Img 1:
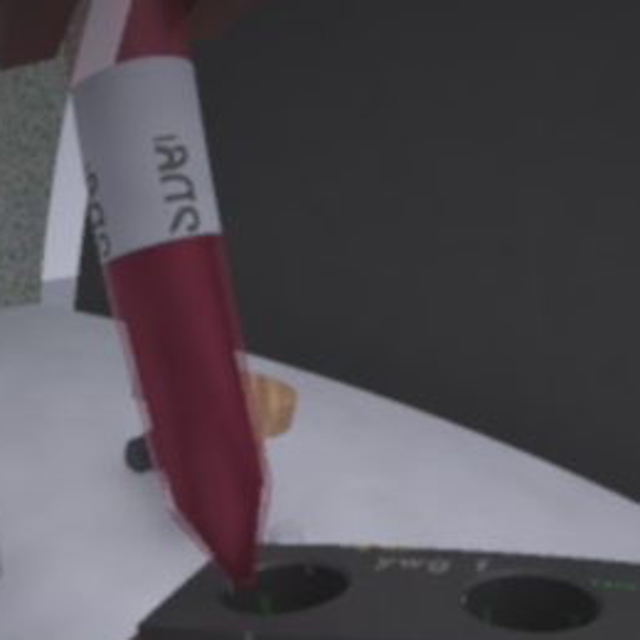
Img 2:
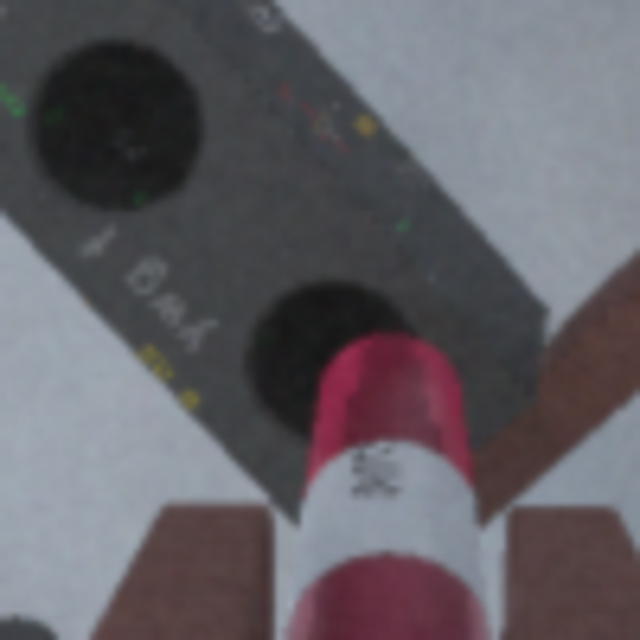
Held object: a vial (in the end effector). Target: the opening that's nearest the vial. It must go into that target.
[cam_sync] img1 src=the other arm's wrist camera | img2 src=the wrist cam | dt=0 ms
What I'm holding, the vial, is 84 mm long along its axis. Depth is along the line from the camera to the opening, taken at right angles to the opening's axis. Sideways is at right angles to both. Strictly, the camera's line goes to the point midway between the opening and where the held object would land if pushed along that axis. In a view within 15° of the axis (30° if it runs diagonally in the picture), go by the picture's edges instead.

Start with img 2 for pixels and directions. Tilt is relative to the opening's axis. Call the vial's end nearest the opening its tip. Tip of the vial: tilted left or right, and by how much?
Left by 6°
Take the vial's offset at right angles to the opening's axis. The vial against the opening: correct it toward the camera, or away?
away
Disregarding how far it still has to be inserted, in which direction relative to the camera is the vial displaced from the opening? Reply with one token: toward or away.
toward
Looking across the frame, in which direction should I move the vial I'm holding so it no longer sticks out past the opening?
To the left.
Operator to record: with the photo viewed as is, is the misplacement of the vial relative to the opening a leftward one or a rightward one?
Rightward
